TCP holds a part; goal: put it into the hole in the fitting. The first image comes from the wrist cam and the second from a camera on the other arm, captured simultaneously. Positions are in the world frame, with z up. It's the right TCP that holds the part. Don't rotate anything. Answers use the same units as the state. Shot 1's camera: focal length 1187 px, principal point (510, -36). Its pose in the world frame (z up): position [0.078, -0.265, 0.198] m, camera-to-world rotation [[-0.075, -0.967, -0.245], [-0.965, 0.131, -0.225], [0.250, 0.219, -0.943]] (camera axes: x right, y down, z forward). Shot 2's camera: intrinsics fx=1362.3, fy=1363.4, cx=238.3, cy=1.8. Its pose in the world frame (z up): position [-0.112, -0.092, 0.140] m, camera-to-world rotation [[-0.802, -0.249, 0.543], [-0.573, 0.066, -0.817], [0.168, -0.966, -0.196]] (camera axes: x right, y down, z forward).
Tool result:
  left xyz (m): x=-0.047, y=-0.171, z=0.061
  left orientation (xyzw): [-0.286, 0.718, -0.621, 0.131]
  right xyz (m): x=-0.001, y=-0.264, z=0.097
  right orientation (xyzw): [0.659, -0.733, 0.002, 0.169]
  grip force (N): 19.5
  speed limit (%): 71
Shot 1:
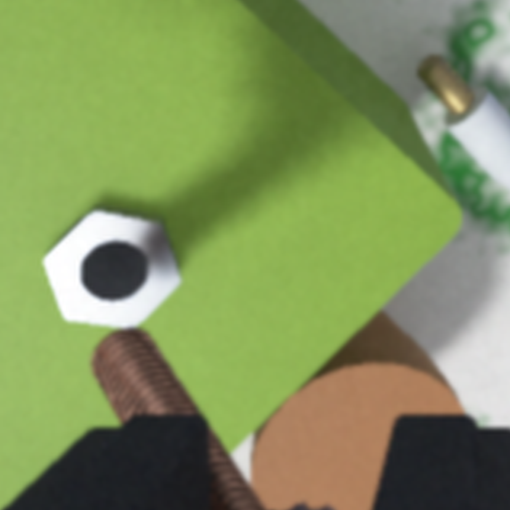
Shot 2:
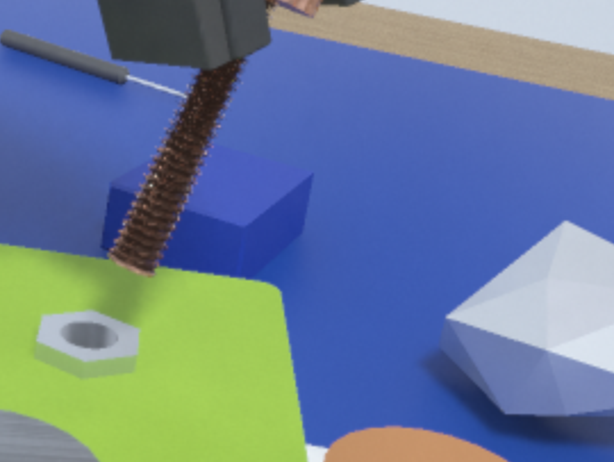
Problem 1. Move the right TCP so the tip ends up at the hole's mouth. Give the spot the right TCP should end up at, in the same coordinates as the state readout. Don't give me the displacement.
x=0.004, y=-0.263, z=0.084
